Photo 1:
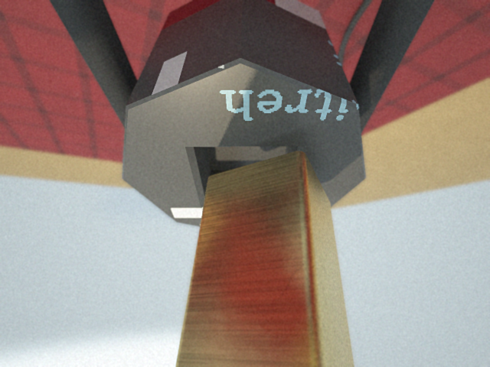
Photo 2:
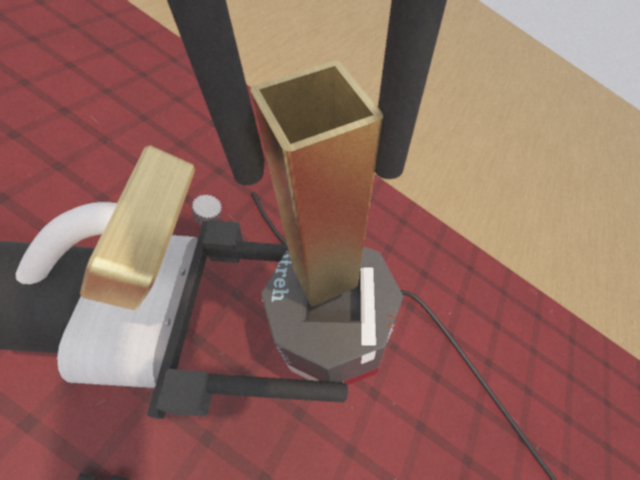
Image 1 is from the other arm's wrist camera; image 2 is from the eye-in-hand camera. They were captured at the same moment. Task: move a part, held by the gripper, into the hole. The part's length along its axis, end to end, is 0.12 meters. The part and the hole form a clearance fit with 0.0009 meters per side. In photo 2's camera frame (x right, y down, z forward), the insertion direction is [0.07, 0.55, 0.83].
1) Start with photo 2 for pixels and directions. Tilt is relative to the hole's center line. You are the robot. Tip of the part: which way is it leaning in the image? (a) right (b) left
b
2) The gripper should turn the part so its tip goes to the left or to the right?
So the tip goes to the right.
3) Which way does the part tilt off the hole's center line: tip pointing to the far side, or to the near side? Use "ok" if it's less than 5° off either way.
ok
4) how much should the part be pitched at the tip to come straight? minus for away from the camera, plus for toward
+3°
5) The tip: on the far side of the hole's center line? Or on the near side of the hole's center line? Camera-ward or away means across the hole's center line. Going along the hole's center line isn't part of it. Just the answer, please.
Far side
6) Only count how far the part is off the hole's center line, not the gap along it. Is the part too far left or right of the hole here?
left
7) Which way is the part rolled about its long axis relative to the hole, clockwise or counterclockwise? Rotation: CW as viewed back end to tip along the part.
Counterclockwise
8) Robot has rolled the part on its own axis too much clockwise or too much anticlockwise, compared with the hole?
anticlockwise
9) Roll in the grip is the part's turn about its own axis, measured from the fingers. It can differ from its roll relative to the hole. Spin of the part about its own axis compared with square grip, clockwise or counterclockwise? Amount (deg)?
Counterclockwise, 23°
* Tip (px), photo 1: (271, 192)
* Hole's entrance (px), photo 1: (245, 183)
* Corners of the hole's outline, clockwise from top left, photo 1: (192, 151), (298, 150), (286, 208), (205, 208)
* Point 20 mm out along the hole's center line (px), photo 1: (245, 235)
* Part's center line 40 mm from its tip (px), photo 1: (271, 339)
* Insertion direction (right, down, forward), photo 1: [0.00, -0.79, 0.62]
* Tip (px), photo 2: (324, 274)
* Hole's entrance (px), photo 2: (334, 293)
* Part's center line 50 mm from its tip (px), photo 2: (321, 229)
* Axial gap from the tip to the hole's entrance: 8 mm
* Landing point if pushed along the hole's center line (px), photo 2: (325, 280)
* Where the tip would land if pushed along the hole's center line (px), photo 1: (270, 173)
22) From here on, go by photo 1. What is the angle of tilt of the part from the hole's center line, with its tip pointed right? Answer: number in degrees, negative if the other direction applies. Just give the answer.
3
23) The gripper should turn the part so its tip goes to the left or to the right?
So the tip goes to the left.
